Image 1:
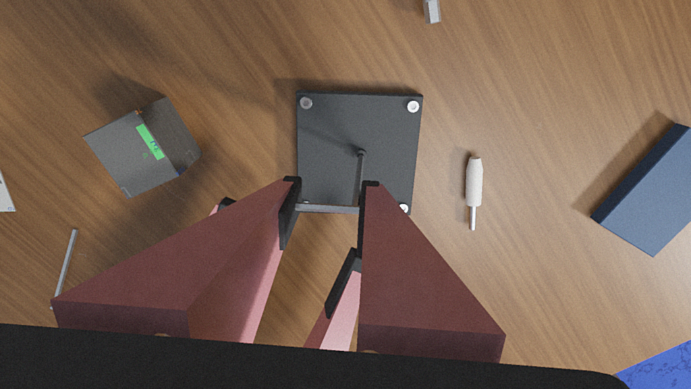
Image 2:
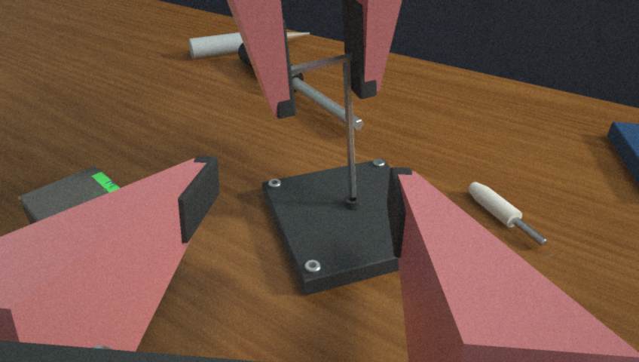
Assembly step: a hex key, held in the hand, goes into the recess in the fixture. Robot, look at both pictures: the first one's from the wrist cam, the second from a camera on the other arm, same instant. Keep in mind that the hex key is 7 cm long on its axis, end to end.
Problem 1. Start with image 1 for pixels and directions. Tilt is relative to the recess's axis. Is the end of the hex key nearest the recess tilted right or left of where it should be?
right
